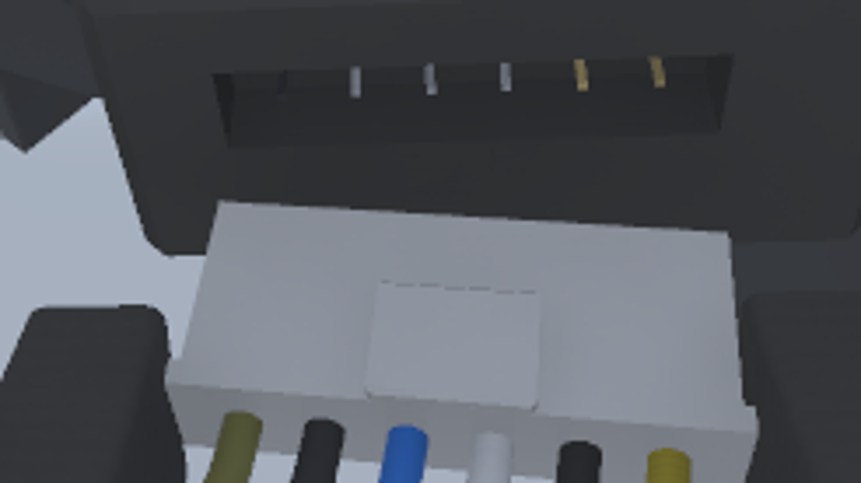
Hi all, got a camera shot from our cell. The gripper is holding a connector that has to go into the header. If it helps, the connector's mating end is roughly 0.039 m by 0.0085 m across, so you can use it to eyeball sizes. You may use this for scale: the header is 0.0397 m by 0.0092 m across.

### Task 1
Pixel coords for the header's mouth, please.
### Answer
(469, 104)
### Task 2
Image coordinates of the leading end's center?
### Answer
(466, 246)
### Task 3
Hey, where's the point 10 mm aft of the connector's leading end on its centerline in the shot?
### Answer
(457, 356)
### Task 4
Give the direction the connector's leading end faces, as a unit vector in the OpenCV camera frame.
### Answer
[0.14, -0.70, 0.70]
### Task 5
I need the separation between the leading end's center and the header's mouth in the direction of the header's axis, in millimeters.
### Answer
7.6
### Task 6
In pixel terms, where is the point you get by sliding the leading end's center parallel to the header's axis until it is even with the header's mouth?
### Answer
(462, 171)
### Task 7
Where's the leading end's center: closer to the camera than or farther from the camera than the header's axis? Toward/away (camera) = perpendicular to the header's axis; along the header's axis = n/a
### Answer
Farther
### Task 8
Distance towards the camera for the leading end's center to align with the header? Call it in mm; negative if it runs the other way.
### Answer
8.4
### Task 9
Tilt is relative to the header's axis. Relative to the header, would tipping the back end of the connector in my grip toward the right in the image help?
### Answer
Yes
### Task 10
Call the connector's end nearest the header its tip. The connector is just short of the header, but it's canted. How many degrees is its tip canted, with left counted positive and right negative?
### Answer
-6.3°
